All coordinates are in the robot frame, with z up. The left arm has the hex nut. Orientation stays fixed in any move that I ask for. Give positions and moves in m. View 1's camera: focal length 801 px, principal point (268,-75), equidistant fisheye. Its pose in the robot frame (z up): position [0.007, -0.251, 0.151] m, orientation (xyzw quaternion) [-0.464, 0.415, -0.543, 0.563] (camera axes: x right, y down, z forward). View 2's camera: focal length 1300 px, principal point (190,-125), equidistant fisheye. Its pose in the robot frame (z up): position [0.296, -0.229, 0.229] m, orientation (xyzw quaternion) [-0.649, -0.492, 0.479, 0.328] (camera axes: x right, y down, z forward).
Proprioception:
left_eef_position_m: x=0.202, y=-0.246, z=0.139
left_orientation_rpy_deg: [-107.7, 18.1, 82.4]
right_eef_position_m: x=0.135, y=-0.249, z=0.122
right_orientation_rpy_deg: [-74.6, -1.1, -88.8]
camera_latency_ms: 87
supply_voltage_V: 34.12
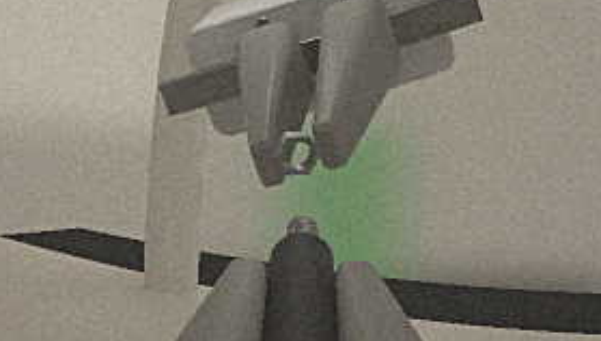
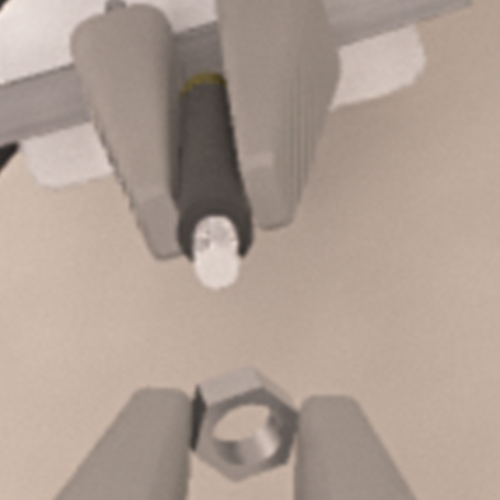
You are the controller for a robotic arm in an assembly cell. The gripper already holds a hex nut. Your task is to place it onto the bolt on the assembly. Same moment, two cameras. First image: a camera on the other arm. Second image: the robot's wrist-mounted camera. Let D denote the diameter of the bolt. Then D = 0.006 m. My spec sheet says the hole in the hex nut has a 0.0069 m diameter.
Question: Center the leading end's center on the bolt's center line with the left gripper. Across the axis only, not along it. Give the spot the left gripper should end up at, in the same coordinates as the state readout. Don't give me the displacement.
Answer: x=0.202, y=-0.247, z=0.139

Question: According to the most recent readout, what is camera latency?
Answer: 87 ms
